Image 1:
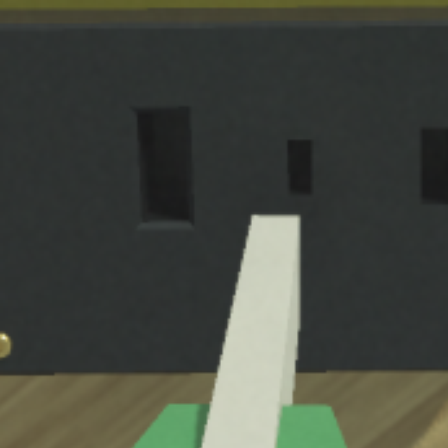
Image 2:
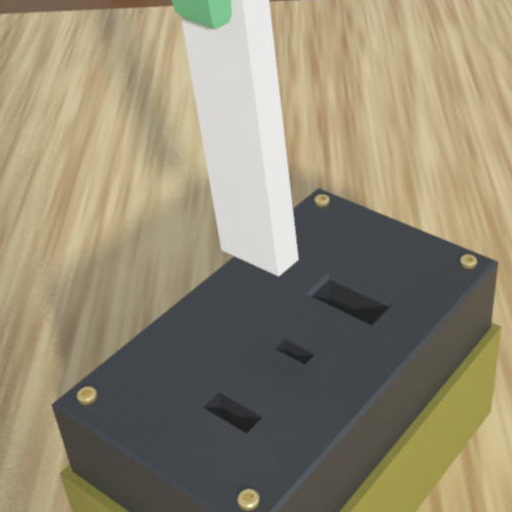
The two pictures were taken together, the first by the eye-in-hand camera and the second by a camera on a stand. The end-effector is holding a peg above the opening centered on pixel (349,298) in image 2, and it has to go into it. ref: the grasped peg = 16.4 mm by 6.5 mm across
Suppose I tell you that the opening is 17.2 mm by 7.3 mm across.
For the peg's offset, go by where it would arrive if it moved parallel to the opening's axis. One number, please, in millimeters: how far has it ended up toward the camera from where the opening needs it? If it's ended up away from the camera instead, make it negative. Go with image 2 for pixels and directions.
+7.4 mm
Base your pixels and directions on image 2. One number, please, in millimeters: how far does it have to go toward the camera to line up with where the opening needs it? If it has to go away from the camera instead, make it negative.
-7.4 mm
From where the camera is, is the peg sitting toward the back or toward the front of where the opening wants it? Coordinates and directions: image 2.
front
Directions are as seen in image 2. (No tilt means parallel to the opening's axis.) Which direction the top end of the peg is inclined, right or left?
It is inclined to the left.
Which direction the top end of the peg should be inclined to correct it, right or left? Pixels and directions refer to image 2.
It should be inclined to the right.
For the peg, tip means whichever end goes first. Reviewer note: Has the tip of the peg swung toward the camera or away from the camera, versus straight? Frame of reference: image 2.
The tip has swung 1.8° toward the camera.
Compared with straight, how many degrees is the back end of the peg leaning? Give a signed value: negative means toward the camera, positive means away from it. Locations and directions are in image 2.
+1.8°
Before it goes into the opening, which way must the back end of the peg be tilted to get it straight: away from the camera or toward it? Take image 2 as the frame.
The back end must be tilted 1.8° toward the camera.
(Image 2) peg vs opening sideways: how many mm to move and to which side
19.7 mm, right
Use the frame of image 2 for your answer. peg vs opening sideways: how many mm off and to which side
19.7 mm, left
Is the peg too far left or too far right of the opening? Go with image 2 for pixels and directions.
left
